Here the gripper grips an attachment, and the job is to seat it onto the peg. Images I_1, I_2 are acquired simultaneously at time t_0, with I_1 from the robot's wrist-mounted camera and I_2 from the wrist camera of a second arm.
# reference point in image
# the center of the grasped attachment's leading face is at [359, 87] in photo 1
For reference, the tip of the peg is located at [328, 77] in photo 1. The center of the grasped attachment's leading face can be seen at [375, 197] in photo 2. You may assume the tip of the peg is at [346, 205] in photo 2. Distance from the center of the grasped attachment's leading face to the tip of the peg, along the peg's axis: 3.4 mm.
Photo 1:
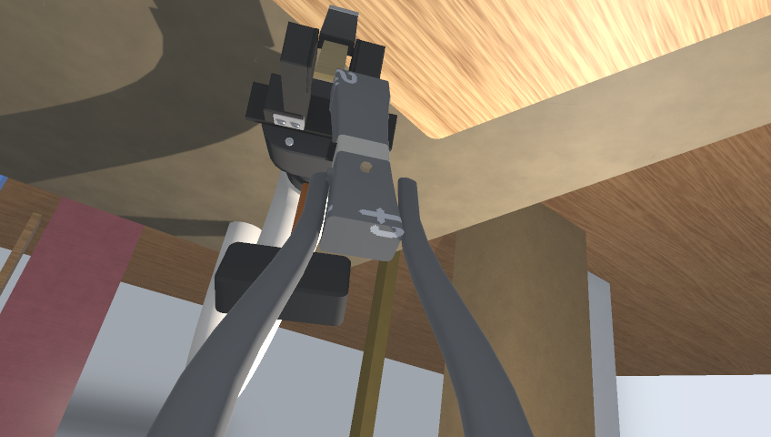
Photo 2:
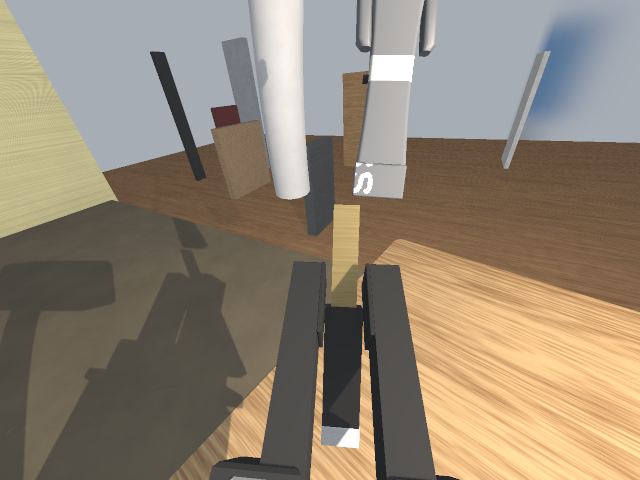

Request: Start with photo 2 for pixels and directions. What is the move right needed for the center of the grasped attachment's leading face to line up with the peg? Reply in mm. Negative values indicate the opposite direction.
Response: -11.9
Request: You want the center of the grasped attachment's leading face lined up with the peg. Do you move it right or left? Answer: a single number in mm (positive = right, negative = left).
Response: -11.9
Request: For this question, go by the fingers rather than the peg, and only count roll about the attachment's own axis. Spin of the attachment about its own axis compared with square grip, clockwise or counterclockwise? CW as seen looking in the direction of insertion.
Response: Clockwise
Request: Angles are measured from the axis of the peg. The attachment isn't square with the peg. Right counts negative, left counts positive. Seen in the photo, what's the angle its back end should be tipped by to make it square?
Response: 4°
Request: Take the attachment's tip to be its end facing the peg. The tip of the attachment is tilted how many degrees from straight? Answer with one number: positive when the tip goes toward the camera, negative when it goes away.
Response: -7°
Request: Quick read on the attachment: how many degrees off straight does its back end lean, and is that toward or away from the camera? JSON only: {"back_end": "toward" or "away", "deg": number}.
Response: {"back_end": "toward", "deg": 7}
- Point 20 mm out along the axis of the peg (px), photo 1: [323, 96]
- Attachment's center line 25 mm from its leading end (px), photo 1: [360, 123]
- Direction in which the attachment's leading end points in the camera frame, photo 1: [-0.05, -0.68, 0.73]
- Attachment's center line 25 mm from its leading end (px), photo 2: [382, 134]
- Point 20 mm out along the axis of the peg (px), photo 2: [348, 156]
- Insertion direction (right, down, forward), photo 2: [-0.02, 1.00, 0.06]
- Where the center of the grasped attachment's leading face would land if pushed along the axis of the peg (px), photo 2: [375, 205]
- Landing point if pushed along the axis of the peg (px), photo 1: [359, 84]
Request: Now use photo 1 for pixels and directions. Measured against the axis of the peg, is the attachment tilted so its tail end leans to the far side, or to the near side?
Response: Far side
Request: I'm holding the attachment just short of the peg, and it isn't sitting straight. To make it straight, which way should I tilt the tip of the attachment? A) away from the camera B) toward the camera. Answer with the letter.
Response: A
